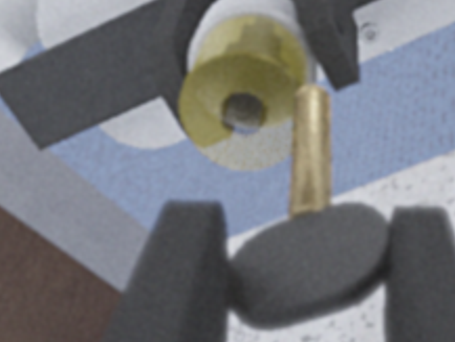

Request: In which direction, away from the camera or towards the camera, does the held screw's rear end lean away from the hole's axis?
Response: Away
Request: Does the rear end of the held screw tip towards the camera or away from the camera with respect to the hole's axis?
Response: Away
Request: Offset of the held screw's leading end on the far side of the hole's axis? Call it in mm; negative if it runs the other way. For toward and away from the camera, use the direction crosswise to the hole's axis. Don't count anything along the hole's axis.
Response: -3.6
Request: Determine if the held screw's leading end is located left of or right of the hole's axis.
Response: Right
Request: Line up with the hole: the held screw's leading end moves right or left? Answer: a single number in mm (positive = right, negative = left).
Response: -9.0
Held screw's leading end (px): [313, 99]
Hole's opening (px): [244, 114]
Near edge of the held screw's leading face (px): [315, 84]
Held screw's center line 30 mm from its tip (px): [308, 258]
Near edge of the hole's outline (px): [245, 93]
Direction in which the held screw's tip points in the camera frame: [-0.04, -0.68, 0.73]
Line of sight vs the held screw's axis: 32°
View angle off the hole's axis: 22°
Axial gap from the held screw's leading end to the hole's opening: 0.6 mm
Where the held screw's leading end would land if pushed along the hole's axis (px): [313, 98]
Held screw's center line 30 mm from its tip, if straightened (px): [314, 208]
